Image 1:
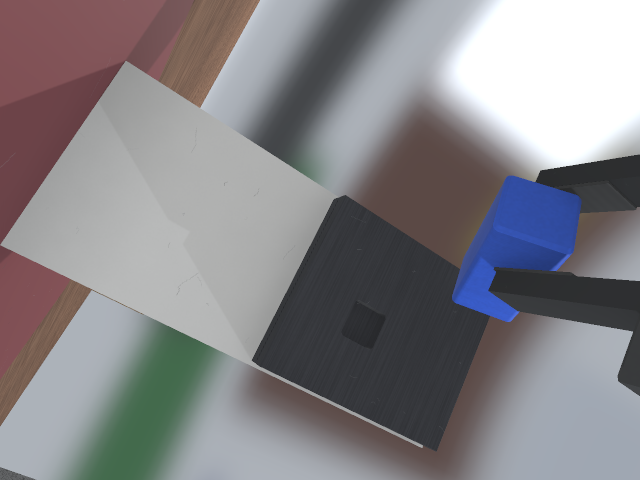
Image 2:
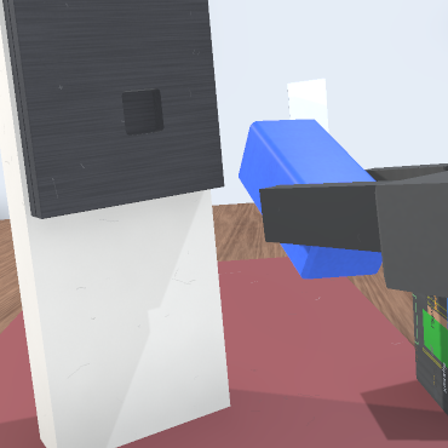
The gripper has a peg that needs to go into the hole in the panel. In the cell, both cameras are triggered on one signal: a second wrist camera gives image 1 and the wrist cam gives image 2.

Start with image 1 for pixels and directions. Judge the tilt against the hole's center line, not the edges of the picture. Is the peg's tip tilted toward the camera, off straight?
No.
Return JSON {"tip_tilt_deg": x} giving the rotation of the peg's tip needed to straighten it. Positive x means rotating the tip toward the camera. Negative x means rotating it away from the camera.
{"tip_tilt_deg": 25}
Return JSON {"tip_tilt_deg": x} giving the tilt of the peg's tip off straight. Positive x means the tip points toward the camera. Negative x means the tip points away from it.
{"tip_tilt_deg": -25}
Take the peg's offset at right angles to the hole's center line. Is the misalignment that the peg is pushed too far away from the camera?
No
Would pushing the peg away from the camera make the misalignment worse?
No
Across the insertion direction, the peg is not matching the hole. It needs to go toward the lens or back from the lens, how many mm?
Back from the lens, 9 mm.
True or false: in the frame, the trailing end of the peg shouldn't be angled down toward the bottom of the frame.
False
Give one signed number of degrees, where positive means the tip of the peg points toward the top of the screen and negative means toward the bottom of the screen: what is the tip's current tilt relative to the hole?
-25
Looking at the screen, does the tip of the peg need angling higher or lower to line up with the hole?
Higher
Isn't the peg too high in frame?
Yes
